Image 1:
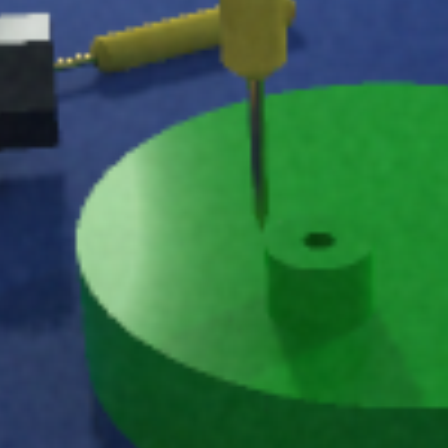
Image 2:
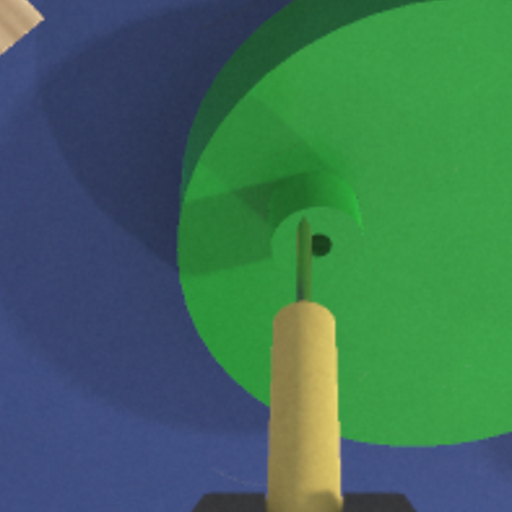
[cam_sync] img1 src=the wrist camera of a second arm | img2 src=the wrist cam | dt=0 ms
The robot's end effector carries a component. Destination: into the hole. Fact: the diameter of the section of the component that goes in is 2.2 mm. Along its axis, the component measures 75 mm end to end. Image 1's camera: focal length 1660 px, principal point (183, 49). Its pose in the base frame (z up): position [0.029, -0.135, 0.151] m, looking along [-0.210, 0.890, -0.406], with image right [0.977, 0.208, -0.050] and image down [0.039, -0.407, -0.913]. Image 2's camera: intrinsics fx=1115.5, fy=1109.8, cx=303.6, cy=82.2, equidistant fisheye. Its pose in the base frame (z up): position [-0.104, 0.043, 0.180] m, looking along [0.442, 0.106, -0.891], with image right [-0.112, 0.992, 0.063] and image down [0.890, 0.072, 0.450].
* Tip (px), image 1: (261, 230)
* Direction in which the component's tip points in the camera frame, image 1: [0.06, 0.89, 0.46]
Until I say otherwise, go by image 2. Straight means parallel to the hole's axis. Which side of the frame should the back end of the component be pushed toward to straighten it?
Right
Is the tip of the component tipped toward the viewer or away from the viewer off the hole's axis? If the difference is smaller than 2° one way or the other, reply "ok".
ok
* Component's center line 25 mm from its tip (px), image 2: (304, 316)
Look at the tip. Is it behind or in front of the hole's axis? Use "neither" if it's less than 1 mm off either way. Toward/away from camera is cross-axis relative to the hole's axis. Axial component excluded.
In front
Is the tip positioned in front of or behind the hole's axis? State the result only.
In front
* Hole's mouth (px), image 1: (318, 240)
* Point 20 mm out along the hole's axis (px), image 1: (316, 113)
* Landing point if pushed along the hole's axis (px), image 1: (262, 249)
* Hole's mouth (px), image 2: (317, 245)
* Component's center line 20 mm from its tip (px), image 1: (256, 105)
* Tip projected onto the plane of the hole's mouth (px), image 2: (302, 206)
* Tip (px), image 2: (304, 216)
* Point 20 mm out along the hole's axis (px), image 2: (327, 322)
